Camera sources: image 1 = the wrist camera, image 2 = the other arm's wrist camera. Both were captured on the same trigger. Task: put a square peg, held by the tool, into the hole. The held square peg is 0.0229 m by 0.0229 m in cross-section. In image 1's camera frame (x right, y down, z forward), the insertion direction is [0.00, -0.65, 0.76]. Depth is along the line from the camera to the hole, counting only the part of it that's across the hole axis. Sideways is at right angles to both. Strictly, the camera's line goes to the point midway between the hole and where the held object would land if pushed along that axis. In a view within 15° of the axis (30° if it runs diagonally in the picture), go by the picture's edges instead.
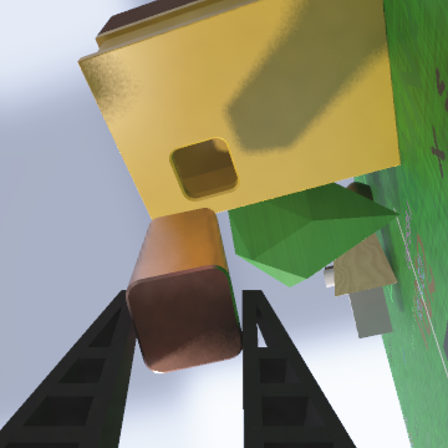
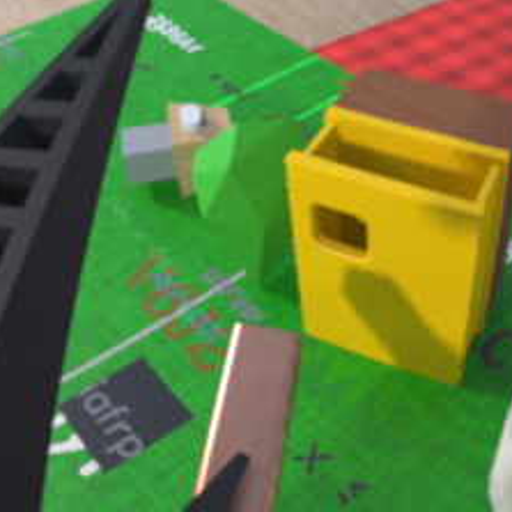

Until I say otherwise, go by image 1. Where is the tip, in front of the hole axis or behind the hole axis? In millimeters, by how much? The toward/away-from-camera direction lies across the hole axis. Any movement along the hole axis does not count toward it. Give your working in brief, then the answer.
Image 1: tip at [188, 245], hole at [205, 170]
Image 2: tip at [269, 341], hole at [338, 233]
Let g be the gap along the axis, d the offset away from image 1's camera, and s the offset to the right in image 1
s ≈ -3.3 mm
In image 1 it looks 24.9 mm out along the axis: 0.45 g + 0.89 d + 0.01 s = 24.9
In image 2 it looks 44.1 mm out along the axis: 0.79 g + 0.61 s = 44.1
Solving: g = 58.4 mm, d = -1.5 mm
Final answer: In front, 1.5 mm
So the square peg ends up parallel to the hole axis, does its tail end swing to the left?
Yes
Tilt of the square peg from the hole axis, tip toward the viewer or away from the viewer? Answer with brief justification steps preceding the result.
If it were straight, the square peg would be seen about 35° from end-on
It's seen about 15° from end-on
Its tail end leans 35 - 15 = 20° toward the viewer, so its tip points away from the viewer
Final answer: Away
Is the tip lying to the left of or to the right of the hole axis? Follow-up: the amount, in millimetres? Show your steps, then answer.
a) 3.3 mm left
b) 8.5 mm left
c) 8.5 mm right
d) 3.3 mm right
Tip at [188, 245], hole at [205, 170]
Gap along the axis ≈ 58.4 mm
Pushed straight in, it lands at [197, 166]
Its miss has a component of 7.8 px to the left
Scale that way ≈ 2.39 px/mm
Offset = 7.8 / 2.39 = 3.3 mm
Final answer: a
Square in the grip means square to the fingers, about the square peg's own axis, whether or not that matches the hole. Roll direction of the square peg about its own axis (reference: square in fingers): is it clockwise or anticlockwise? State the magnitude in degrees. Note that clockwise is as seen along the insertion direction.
Anticlockwise, 11 degrees
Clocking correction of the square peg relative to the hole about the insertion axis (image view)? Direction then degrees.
CCW 7 deg
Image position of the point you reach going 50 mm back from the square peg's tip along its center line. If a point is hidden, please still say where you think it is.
[186, 297]
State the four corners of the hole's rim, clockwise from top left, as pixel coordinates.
[168, 152], [223, 136], [240, 187], [188, 201]
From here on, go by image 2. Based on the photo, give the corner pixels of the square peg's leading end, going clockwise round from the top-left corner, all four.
[234, 321], [300, 333], [301, 359], [240, 348]
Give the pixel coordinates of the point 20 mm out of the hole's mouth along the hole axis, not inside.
[314, 267]
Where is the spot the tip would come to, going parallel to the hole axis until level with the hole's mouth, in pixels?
[345, 231]
